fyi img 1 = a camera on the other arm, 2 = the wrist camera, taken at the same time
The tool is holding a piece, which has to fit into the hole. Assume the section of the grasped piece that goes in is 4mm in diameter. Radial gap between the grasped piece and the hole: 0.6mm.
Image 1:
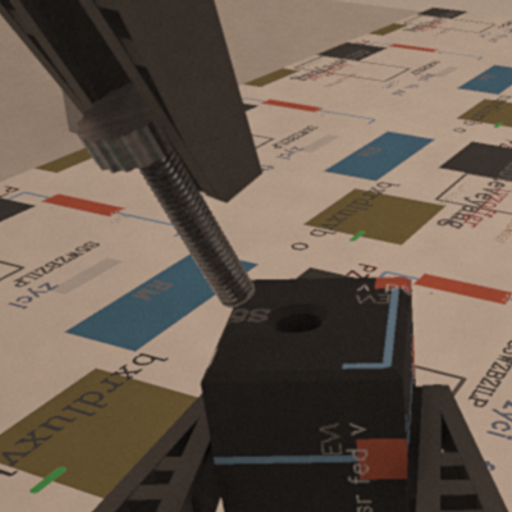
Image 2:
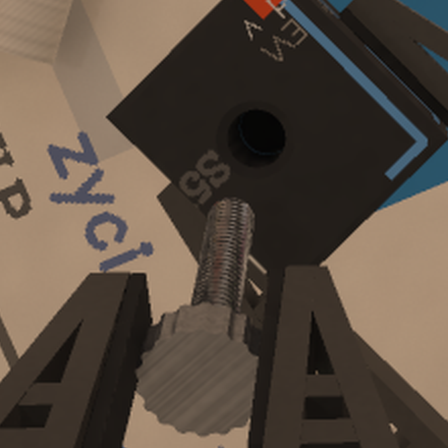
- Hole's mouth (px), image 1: [298, 317]
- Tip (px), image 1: [238, 295]
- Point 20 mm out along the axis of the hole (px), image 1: [277, 141]
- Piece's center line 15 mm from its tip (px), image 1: [171, 182]
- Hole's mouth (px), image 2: [255, 139]
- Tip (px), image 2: [231, 216]
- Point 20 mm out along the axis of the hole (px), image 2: [225, 170]
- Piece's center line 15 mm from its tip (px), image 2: [213, 317]
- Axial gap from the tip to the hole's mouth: 5 mm
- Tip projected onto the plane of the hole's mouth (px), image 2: [238, 207]
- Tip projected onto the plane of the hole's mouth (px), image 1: [243, 332]

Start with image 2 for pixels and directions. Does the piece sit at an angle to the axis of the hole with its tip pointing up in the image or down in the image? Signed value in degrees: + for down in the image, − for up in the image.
-21.4

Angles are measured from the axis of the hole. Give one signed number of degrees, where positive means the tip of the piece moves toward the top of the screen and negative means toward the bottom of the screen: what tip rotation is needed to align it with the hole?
-21.4

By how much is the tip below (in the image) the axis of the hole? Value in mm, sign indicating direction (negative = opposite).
6

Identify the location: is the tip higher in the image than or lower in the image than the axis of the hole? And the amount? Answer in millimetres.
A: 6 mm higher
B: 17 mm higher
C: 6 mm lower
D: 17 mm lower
C

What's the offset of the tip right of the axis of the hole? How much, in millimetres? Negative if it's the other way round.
-2

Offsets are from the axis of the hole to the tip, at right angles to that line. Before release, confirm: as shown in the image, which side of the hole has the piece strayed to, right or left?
Left

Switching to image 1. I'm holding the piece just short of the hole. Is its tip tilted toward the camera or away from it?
Away from the camera.
